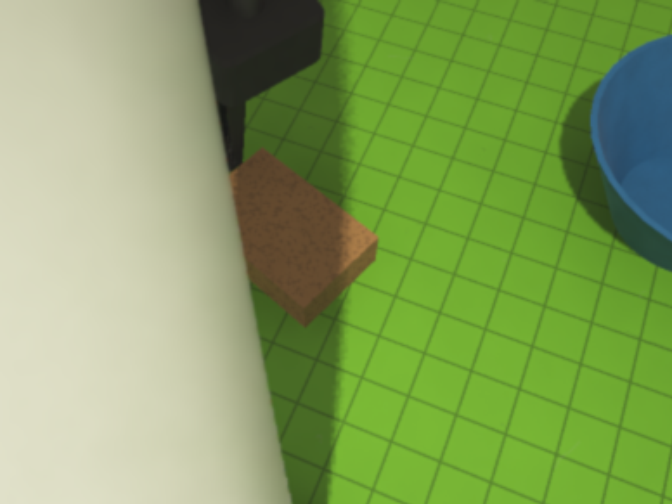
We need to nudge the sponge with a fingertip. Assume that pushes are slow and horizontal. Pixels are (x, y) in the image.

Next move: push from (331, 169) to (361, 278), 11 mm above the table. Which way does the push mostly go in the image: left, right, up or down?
down

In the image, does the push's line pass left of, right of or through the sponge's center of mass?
Right of it

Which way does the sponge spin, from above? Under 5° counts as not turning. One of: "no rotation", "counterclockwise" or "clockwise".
clockwise
